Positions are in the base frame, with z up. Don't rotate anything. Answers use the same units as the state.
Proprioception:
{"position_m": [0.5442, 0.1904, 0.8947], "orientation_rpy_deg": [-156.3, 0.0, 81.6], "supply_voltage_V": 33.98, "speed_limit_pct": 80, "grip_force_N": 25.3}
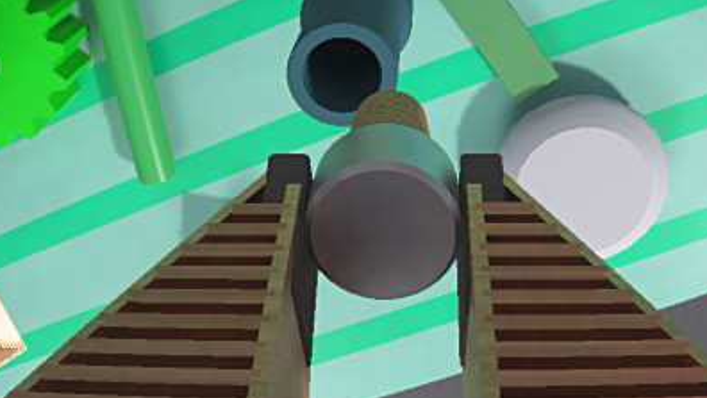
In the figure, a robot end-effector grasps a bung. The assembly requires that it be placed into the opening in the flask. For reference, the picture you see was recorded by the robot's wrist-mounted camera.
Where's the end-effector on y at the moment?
0.1904
